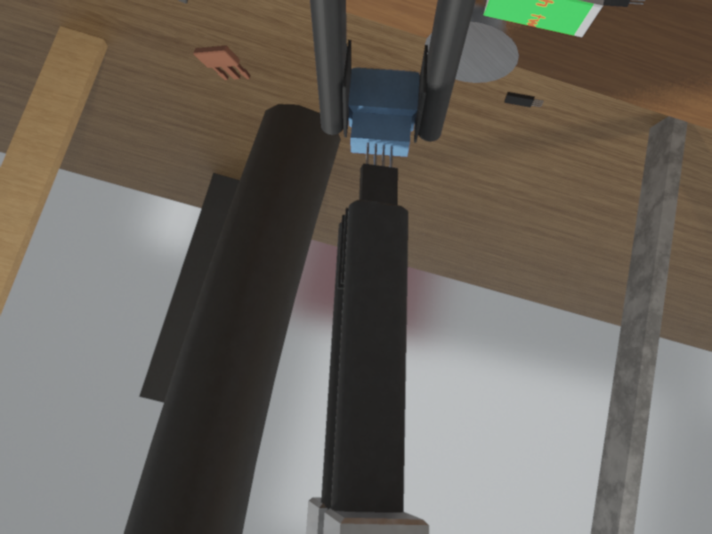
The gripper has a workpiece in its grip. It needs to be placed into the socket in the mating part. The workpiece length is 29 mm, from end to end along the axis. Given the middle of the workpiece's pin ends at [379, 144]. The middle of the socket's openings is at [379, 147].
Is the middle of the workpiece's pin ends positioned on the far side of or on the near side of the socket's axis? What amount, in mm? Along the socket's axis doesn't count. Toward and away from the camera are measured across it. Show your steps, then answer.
Leading end at [379, 144], socket at [379, 147]
Gap along the axis ≈ 0.5 mm
Pushed straight in, it lands at [379, 143]
Its miss has a component of 4.2 px to the near side
Scale that way ≈ 1.39 px/mm
Offset = 4.2 / 1.39 = 3.0 mm
Final answer: near side, 3.0 mm
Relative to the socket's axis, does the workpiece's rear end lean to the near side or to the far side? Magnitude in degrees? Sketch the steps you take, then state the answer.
Leading end at [379, 144]
10 mm back along its center line: [378, 174]
If it were straight, that would be at [377, 174]
The difference has a component of 0.4 px to the near side
At about 1.23 px/mm, that's 0.4 / 1.23 = 0.3 mm
Its rear end leans asin(0.3 / 10) = 2° that way, so its leading end points to the far side
Final answer: near side, 2°
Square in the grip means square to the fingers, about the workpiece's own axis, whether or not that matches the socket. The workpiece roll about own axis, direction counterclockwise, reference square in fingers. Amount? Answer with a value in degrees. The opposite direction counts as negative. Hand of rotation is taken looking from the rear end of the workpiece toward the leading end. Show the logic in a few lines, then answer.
Across its leading end, its midline runs from [366, 142] to [392, 146]
Square in the fingers, that would run from [366, 142] to [392, 146]
So it's rolled about 0°
Final answer: 0
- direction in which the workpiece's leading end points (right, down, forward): [0.04, -0.97, 0.23]
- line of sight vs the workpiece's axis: 63°
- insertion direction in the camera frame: [0.08, -0.98, 0.20]
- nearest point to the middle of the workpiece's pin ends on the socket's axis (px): [379, 148]
